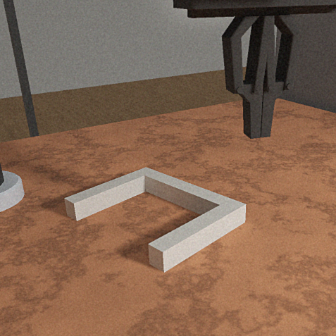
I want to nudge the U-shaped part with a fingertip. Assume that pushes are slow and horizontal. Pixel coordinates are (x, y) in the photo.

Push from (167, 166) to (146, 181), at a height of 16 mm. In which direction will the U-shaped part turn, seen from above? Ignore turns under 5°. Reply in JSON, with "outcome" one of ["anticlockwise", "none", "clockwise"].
{"outcome": "anticlockwise"}
